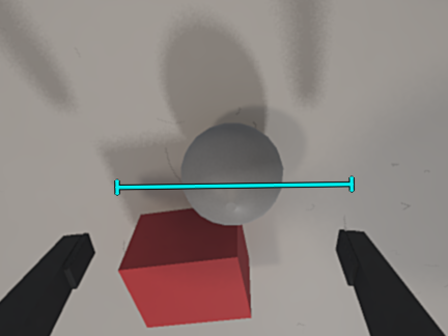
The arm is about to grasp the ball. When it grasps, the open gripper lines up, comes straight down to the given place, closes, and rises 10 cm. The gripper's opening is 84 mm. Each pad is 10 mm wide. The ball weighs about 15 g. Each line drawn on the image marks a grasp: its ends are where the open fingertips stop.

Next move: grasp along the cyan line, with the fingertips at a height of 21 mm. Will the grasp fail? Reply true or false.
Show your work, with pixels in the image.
Open fingertips: [117, 187] and [351, 184]
Way in: clear.
The fingers overlap it by 15 mm from their tips.
Width at the pads: 34 mm
Once gripped, the pads press on it about 10° from head-on.
Weight: about 15 g
Center of mass: [232, 173], 3 mm horizontally from the middle of where it's gripped
The pads can hold that.
Answer: false
